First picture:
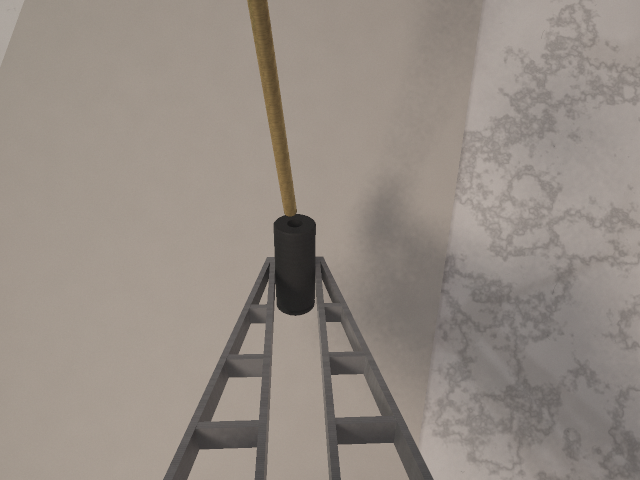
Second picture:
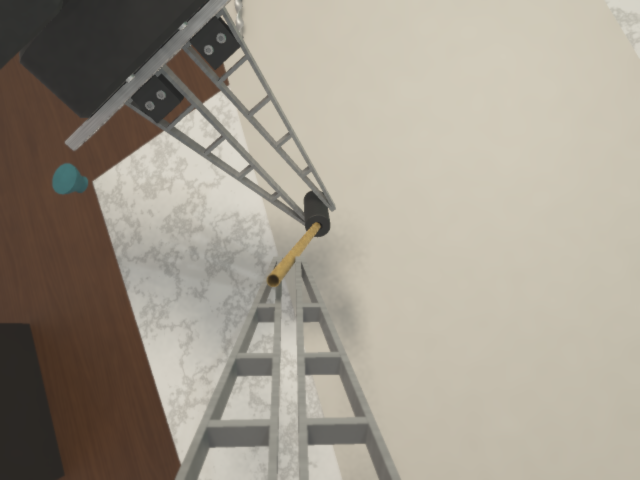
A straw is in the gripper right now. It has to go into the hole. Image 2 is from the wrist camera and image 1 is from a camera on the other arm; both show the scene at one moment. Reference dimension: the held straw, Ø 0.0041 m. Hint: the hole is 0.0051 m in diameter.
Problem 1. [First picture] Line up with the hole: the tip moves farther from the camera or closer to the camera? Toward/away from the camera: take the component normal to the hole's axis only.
farther
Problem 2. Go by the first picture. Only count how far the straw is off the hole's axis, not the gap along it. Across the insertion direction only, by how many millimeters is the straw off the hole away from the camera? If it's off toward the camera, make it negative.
-3 mm
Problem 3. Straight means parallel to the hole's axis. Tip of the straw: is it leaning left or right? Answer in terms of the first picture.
Right.
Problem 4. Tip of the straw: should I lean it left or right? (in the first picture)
Left.
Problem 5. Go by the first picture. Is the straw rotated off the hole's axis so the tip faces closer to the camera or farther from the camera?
farther
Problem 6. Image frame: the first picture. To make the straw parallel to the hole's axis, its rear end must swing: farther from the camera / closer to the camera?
farther
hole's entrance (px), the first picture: (294, 223)
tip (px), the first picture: (290, 211)
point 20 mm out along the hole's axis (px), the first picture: (293, 166)
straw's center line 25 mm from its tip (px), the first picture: (281, 151)
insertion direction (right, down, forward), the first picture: [-0.02, 0.85, 0.53]
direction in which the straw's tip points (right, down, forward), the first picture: [0.05, 0.60, 0.80]
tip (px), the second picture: (316, 226)
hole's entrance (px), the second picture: (317, 226)
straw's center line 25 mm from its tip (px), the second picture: (310, 234)
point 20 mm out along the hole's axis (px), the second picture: (319, 245)
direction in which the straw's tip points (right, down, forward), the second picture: [0.11, -0.17, 0.98]
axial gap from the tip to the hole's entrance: 6 mm
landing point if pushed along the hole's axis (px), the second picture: (315, 220)
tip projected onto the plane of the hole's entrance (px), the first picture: (290, 228)
